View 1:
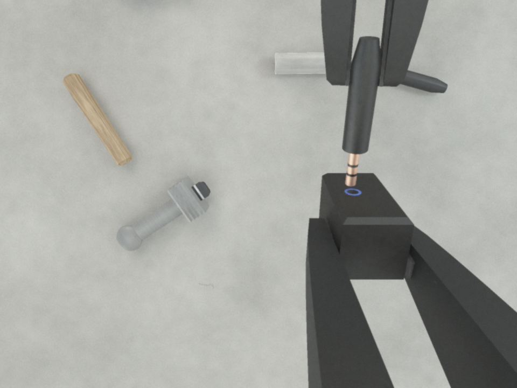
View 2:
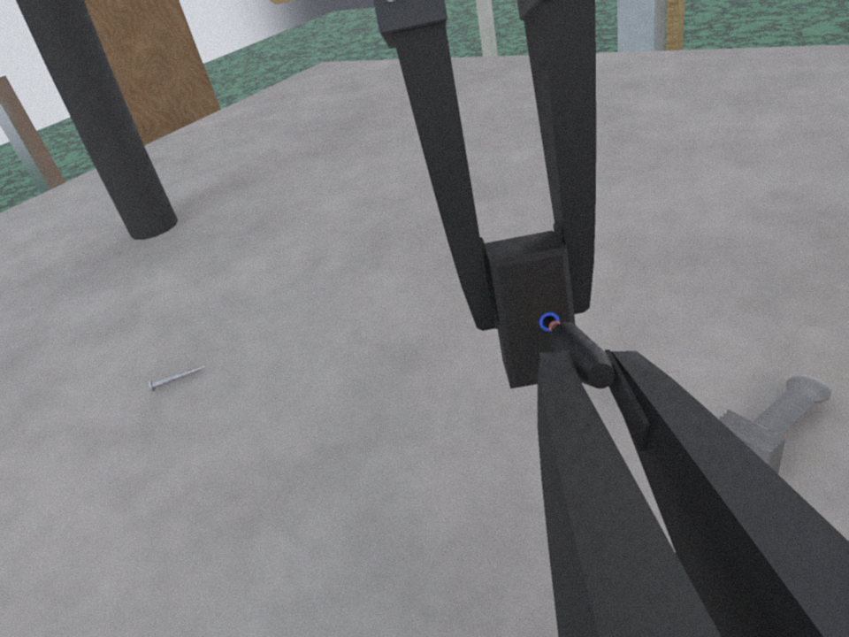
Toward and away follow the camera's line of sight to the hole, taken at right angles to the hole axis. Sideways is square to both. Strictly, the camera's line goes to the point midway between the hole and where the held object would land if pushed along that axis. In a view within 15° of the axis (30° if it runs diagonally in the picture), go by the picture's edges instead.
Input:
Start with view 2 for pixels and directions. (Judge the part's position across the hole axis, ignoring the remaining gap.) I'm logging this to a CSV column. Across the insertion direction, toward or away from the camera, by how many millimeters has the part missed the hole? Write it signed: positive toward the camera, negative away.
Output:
-1.0
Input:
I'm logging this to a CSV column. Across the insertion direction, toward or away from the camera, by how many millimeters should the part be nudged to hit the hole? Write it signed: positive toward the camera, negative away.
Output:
1.0
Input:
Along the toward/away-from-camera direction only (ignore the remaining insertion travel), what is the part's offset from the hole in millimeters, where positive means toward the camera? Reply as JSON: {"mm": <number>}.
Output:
{"mm": -1.0}
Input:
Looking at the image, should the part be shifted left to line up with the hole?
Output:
Yes
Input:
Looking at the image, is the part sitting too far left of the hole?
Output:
No
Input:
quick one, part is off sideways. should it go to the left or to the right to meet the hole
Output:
to the left
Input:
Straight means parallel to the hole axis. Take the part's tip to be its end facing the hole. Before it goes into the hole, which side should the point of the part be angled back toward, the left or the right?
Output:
It should be angled back toward the right.
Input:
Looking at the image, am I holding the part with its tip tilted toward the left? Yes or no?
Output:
Yes
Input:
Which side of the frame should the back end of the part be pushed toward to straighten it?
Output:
Left
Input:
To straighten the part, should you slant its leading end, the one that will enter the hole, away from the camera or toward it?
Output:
toward
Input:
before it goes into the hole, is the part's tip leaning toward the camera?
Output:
no
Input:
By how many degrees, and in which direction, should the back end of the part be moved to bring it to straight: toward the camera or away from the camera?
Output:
8°, away from the camera
